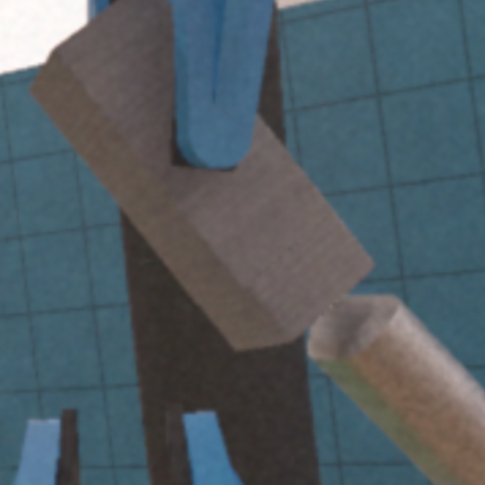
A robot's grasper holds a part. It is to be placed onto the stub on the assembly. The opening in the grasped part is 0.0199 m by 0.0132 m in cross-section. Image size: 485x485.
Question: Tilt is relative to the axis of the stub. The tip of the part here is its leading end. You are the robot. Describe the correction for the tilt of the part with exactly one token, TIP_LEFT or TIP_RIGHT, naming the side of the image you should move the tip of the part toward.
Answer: TIP_RIGHT

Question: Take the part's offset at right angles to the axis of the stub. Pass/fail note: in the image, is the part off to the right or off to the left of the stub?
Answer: Off to the left

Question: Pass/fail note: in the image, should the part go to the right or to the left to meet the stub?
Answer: To the right

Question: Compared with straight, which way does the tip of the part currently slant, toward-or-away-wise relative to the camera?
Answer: Toward the camera
